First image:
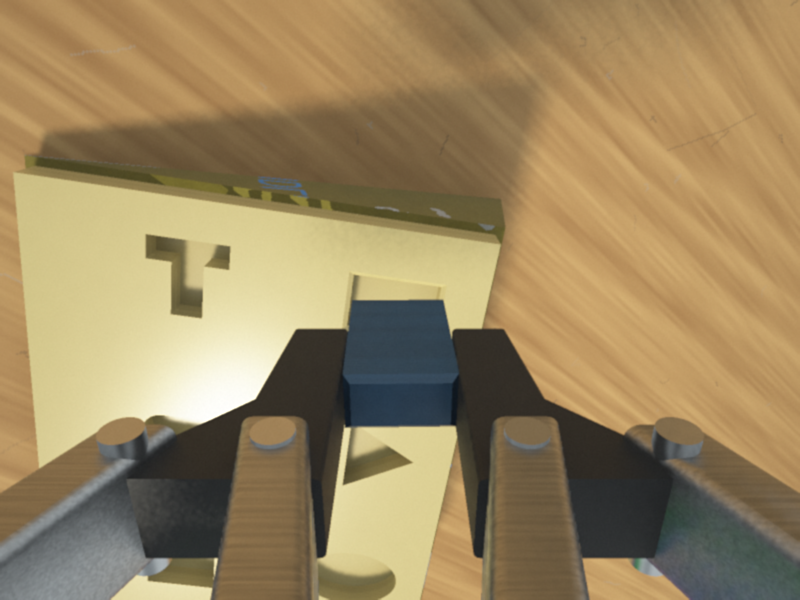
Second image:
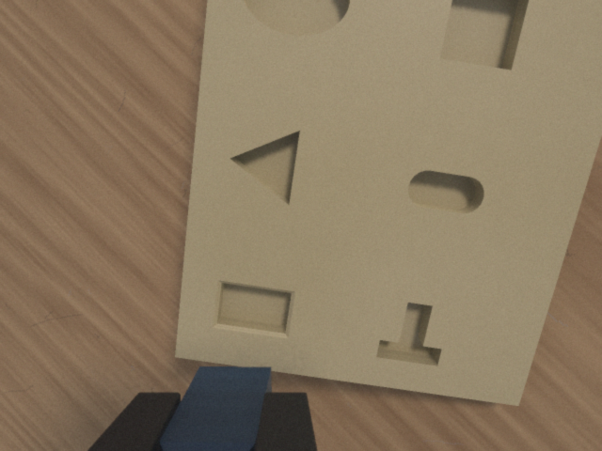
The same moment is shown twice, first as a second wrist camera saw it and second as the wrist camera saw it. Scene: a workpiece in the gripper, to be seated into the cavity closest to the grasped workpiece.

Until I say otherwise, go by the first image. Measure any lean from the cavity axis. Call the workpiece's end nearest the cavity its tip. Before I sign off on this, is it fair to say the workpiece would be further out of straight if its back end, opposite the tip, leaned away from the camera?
Yes
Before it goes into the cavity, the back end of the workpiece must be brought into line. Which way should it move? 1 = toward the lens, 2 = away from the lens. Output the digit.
1
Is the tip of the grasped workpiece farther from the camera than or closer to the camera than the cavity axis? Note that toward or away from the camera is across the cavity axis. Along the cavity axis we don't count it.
Closer
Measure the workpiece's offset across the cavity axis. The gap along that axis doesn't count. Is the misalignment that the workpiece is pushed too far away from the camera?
No
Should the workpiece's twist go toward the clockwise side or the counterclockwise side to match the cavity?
clockwise
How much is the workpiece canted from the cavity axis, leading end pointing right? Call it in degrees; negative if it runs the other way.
-1
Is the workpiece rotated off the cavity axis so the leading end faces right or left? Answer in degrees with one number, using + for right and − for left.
-1
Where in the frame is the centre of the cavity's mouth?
(393, 308)
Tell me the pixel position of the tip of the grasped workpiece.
(397, 320)
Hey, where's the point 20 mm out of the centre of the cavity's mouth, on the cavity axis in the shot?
(393, 352)
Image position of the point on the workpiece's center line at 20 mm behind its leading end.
(400, 384)
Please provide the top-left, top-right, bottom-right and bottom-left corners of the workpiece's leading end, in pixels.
(358, 302), (437, 302), (436, 336), (359, 337)
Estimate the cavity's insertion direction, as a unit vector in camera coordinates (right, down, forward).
[-0.01, -0.37, 0.93]
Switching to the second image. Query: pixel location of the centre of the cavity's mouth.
(253, 309)
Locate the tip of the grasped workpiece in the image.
(236, 382)
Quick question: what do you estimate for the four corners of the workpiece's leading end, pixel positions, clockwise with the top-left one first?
(205, 368), (267, 368), (267, 396), (206, 395)
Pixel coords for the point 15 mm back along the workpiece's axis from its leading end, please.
(221, 428)
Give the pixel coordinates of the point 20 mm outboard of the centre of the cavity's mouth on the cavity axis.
(240, 349)
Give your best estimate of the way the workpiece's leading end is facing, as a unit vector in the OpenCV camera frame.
[0.02, -0.19, 0.98]
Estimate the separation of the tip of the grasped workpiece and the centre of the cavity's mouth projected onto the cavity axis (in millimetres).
21.6 mm
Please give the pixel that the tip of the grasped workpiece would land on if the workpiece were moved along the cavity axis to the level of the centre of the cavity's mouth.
(251, 334)
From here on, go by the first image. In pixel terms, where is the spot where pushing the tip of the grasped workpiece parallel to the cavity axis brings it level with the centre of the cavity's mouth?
(397, 276)
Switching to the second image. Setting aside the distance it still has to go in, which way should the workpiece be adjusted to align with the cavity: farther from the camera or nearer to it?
Nearer
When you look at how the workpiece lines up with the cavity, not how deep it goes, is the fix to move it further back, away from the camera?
No
